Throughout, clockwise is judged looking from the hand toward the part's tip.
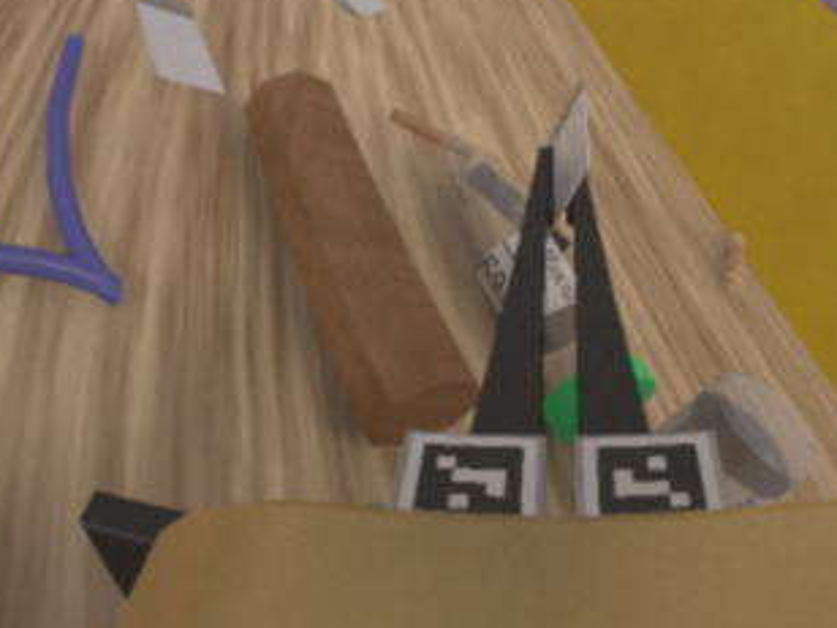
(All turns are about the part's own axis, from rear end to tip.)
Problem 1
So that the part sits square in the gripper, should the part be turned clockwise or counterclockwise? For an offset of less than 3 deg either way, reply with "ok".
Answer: counterclockwise
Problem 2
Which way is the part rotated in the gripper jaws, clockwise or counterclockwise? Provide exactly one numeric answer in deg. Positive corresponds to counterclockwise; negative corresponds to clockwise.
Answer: -26
